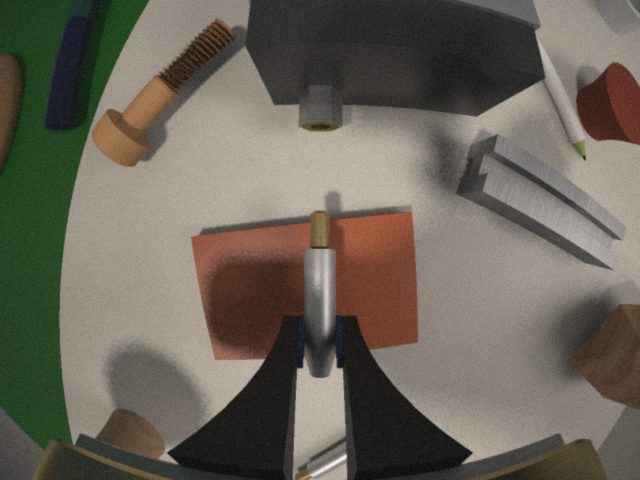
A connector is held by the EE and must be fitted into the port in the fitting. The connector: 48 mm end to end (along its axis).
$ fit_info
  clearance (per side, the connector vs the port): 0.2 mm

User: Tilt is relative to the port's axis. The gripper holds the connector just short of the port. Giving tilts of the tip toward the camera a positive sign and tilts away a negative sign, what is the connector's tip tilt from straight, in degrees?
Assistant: -10.1°
